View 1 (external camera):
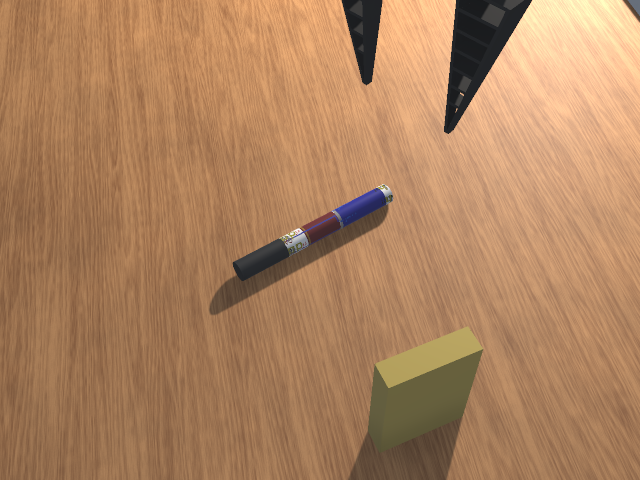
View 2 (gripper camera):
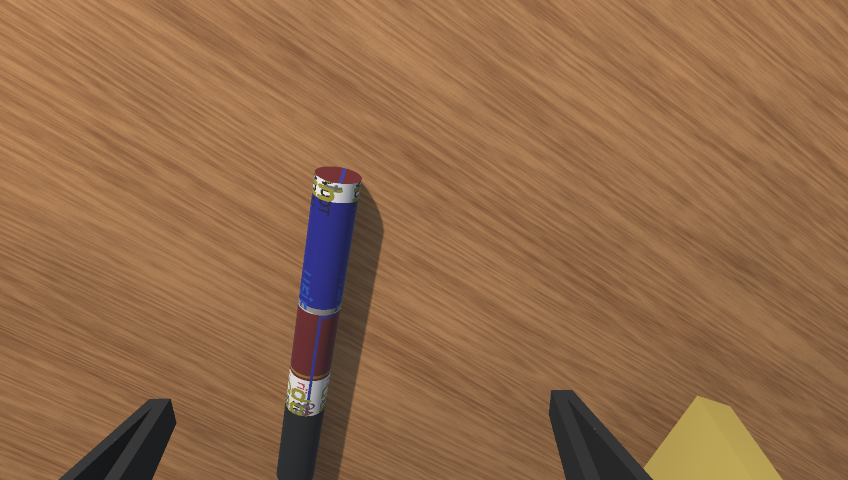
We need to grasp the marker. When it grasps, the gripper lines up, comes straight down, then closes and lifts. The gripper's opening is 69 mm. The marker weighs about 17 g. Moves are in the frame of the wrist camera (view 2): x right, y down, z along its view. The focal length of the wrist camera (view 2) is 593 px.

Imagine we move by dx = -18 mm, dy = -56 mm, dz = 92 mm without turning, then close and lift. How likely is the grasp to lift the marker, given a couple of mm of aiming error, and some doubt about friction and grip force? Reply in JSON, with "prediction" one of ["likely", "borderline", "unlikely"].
{"prediction": "unlikely"}

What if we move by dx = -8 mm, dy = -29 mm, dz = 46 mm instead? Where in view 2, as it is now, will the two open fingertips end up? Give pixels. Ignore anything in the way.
(217, 249) and (481, 244)

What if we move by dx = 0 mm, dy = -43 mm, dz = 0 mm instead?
(173, 176) and (549, 170)
